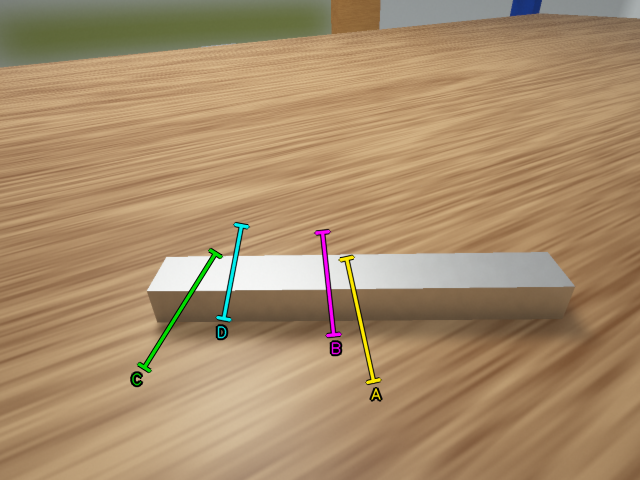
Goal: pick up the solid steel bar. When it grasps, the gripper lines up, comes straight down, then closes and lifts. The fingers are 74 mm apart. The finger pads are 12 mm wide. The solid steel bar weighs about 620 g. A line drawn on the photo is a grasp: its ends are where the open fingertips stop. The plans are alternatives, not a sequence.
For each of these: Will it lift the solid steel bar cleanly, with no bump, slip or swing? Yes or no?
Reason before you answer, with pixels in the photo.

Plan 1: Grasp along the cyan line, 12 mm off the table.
Open fingertips: (241, 225) and (223, 318)
Way in: clear.
The fingers overlap it by 6 mm from their tips.
Width at the pads: 27 mm
Once gripped, the pads press on it about 10° from head-on.
Weight: about 620 g
Center of mass: (355, 286), 57 mm horizontally from the middle of where it's gripped
That's more twist than the pads can resist.
Answer: No

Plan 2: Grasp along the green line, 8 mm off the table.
Open fingertips: (144, 367) and (215, 253)
Way in: clear.
The fingers overlap it by 10 mm from their tips.
Width at the pads: 27 mm
Once gripped, the pads press on it about 10° from head-on.
Weight: about 620 g
Center of mass: (355, 286), 74 mm horizontally from the middle of where it's gripped
That's more twist than the pads can resist.
Answer: No
